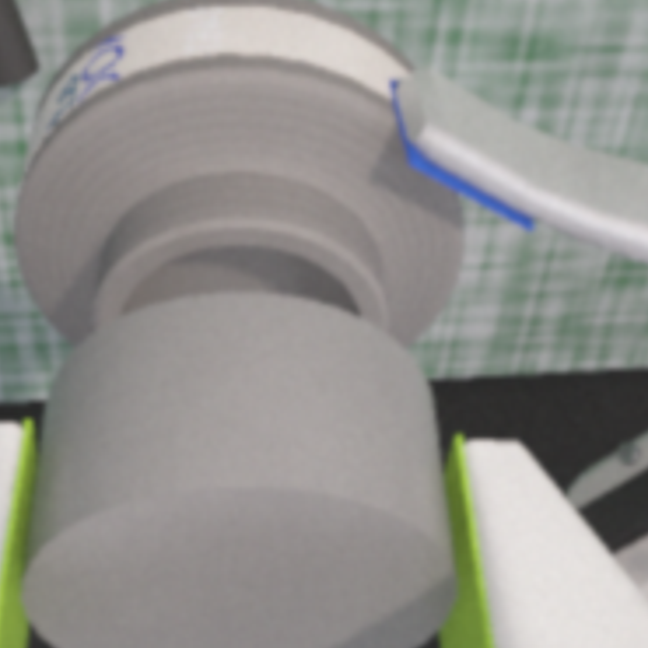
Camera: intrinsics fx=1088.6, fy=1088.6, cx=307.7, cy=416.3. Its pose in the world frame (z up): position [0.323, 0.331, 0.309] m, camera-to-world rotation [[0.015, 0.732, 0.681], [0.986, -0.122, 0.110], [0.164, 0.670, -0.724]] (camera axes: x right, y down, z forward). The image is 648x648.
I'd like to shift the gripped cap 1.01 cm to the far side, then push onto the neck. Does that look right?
Yes. It's already straight, so go ahead.
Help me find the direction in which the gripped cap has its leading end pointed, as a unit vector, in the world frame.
[-0.17, 0.12, -0.98]
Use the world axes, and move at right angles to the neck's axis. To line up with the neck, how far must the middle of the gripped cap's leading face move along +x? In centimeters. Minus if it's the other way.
1.00
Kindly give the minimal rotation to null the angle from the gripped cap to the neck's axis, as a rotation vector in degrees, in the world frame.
[0, -1, 0]
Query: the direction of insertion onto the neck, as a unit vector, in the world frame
[-0.15, 0.13, -0.98]
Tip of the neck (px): (242, 334)
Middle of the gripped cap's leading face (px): (241, 423)
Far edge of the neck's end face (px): (241, 422)
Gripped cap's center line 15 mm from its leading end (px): (241, 541)
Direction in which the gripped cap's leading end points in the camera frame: [-0.04, -0.79, 0.61]
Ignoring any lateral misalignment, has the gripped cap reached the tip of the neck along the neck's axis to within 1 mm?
No
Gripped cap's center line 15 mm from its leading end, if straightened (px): (241, 539)
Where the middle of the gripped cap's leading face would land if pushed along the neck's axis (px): (241, 278)
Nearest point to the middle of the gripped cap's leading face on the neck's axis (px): (241, 476)
